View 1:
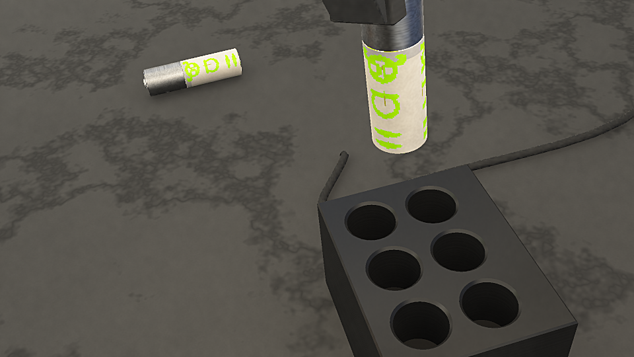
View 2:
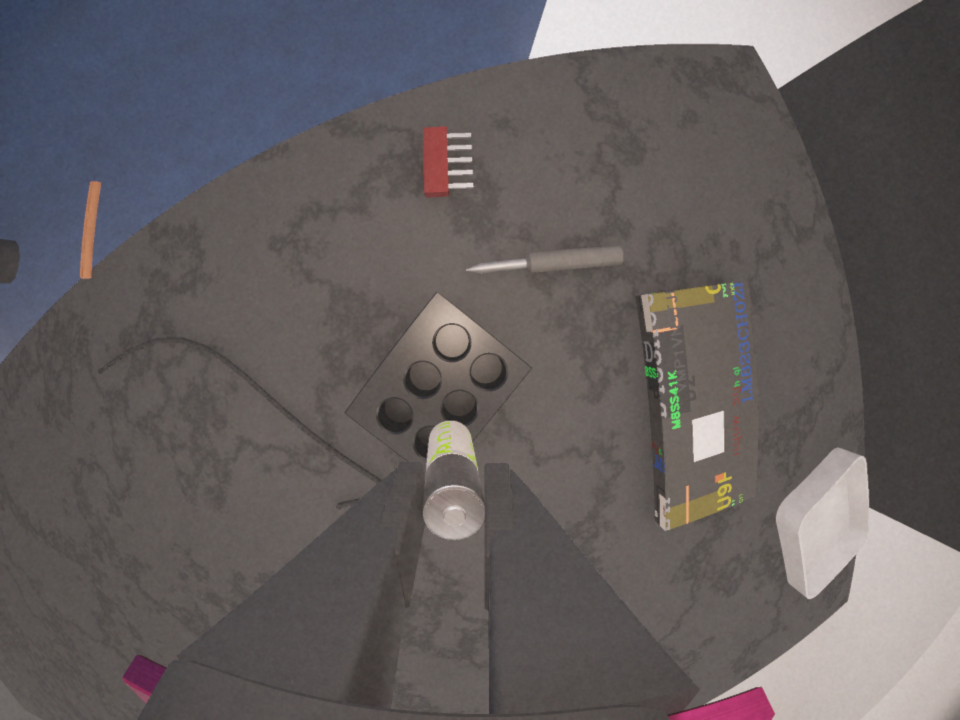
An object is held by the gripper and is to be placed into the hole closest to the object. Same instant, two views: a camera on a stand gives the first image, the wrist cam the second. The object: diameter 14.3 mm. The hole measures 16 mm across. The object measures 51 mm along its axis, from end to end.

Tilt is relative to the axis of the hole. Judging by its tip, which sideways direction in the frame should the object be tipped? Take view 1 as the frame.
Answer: Left
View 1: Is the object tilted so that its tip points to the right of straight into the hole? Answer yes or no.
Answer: yes
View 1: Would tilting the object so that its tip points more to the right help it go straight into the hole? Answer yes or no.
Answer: no
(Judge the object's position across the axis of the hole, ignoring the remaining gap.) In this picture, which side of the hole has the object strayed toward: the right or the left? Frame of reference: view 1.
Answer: It has strayed toward the right.
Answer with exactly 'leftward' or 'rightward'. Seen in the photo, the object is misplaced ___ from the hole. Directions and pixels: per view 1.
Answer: rightward
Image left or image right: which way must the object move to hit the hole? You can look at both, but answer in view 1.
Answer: Image left
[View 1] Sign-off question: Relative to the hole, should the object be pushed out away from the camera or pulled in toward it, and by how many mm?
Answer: In toward the camera, 3.6 mm
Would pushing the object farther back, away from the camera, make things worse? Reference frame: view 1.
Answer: Yes
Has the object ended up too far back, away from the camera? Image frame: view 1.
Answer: Yes
